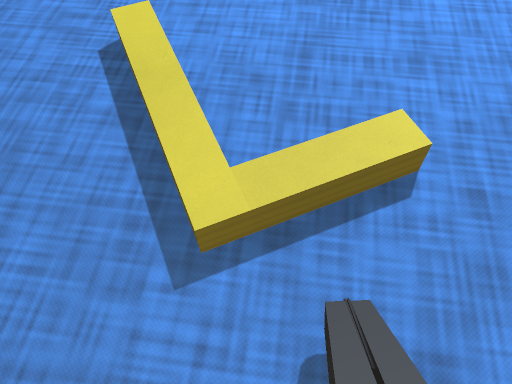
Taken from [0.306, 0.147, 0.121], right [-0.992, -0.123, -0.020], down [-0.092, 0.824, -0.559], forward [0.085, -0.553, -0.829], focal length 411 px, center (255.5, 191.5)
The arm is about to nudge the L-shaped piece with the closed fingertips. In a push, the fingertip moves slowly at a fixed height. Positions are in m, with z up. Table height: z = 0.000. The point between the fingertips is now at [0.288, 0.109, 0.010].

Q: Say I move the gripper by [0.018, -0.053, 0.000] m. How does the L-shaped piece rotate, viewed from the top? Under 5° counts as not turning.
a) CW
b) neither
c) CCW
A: c

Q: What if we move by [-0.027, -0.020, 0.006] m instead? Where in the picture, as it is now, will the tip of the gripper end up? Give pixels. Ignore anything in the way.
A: [447, 247]
